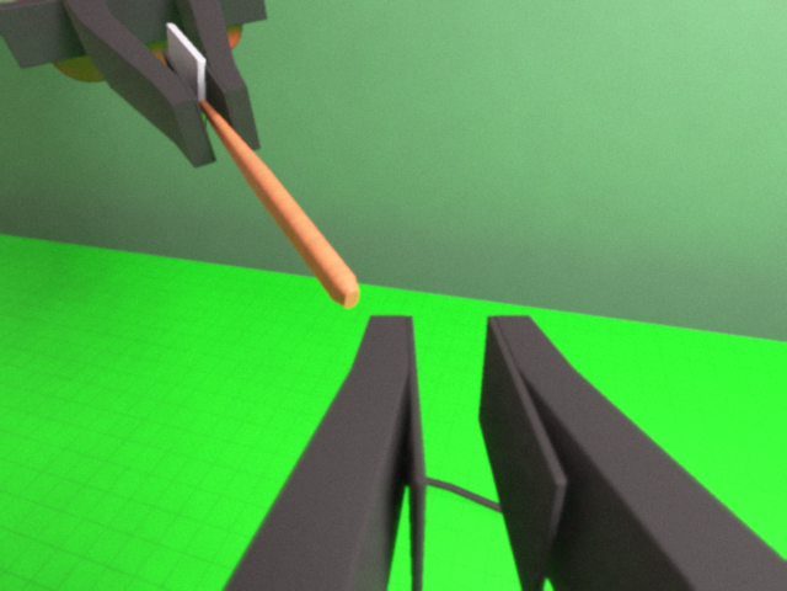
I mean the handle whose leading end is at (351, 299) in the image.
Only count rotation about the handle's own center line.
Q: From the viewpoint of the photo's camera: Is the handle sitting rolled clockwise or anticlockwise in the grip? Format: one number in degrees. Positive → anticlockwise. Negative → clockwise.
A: -16
